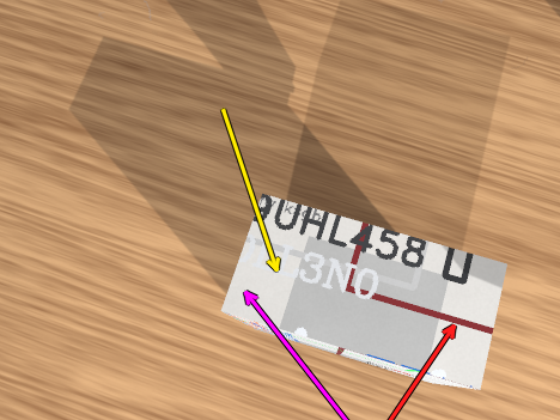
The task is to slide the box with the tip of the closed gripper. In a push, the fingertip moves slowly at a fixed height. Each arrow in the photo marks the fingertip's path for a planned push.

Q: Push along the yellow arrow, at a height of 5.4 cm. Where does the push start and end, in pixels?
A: From (223, 110) to (276, 269)

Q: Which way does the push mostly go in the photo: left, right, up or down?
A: down

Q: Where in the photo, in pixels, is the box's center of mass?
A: (359, 302)

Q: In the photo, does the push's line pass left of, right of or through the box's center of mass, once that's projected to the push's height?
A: Left of it

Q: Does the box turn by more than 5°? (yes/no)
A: yes
